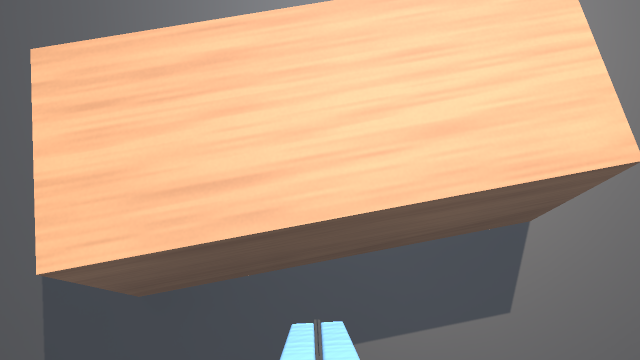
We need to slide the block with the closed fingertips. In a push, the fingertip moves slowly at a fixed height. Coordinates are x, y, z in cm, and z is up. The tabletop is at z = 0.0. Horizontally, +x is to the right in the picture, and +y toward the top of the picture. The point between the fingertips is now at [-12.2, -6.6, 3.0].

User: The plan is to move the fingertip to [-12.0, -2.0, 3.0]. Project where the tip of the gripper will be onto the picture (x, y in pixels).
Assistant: [325, 165]

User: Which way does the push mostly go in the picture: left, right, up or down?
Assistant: up

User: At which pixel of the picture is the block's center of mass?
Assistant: [324, 150]

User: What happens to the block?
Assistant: It slides along with almost no turn.
